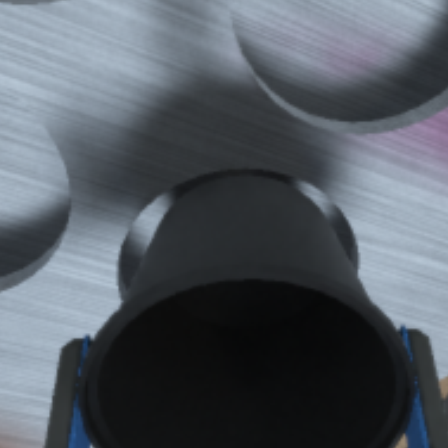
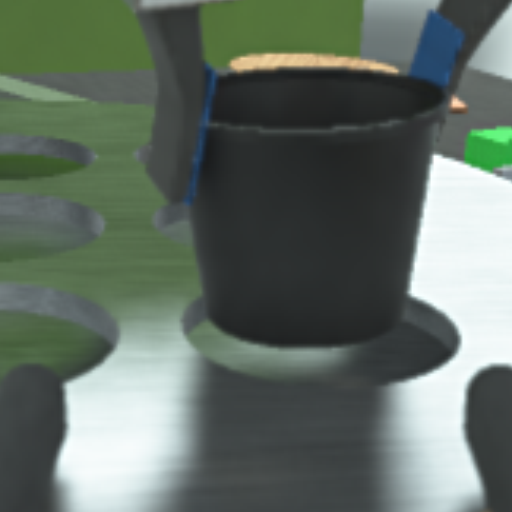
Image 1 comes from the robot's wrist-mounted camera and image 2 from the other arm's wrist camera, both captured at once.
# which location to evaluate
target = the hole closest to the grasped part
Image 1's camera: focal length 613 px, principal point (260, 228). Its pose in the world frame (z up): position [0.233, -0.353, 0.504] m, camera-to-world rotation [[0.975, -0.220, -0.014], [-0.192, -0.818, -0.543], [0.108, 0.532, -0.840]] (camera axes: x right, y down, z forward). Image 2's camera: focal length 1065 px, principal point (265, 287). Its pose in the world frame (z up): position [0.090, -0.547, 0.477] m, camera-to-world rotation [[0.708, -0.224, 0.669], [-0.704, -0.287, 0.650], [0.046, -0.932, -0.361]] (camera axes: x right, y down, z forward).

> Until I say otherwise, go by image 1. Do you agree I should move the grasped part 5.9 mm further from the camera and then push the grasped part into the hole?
No. Tilt the grasped part's back end 4 degrees to the right, pivoting on its leading end. Then make that move, and slide it straight in.
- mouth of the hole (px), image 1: (240, 277)
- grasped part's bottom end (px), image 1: (244, 258)
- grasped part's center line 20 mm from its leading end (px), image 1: (246, 323)
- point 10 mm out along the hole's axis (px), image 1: (244, 308)
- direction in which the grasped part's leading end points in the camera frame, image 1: [-0.04, -0.52, 0.85]
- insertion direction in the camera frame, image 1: [-0.11, -0.53, 0.84]
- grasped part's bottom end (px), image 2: (305, 305)
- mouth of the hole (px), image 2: (320, 325)
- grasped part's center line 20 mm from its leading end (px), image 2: (305, 202)
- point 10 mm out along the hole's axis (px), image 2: (324, 273)
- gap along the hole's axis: 1.5 mm
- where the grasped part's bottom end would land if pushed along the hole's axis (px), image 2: (305, 313)
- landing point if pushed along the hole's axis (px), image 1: (243, 253)
